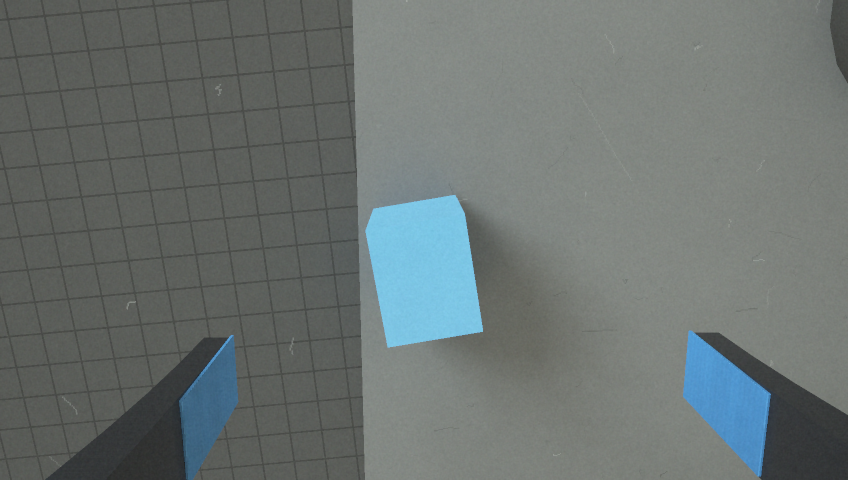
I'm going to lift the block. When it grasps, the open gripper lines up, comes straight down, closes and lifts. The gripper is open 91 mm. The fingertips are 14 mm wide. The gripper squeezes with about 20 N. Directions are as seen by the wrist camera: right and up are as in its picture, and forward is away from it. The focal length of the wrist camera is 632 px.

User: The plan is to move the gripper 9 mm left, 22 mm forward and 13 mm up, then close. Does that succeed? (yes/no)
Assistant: no

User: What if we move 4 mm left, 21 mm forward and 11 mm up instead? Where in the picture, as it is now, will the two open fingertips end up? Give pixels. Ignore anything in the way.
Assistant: (246, 301) and (631, 298)

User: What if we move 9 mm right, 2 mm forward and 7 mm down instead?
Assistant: (284, 400) and (726, 395)
